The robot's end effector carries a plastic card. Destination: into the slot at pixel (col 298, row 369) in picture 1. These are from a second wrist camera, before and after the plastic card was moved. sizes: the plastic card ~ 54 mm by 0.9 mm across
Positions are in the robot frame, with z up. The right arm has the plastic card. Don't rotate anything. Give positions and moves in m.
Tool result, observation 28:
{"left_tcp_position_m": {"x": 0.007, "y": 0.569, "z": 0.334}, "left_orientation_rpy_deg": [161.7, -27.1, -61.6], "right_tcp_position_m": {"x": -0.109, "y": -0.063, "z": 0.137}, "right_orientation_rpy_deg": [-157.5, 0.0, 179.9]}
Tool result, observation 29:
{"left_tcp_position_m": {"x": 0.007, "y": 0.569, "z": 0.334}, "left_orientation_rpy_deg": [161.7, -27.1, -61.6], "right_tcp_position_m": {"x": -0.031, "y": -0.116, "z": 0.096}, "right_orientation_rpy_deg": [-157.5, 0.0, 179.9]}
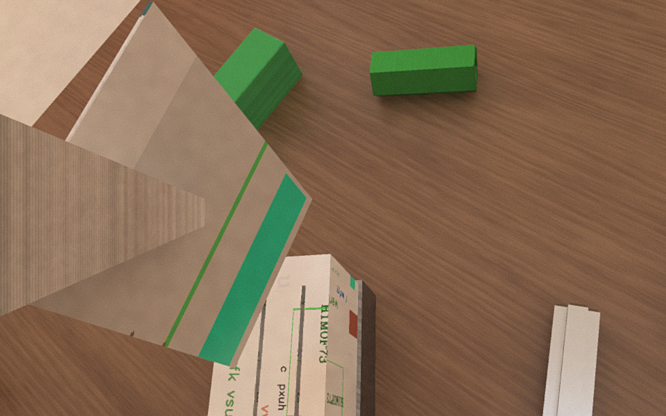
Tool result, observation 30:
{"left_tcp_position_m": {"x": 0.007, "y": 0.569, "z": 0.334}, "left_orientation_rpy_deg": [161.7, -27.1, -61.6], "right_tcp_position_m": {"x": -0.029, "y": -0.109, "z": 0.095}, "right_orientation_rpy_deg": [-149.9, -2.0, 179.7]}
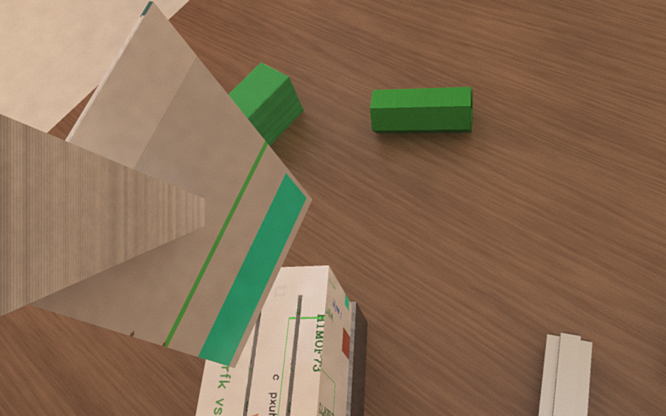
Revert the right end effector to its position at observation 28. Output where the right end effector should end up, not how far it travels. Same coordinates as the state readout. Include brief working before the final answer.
Now at {"x": -0.029, "y": -0.109, "z": 0.095}
Move by {"x": -0.080, "y": 0.046, "z": 0.042}
x: -0.029 - 0.080 = -0.109
y: -0.109 + 0.046 = -0.063
z: 0.095 + 0.042 = 0.137
=> {"x": -0.109, "y": -0.063, "z": 0.137}
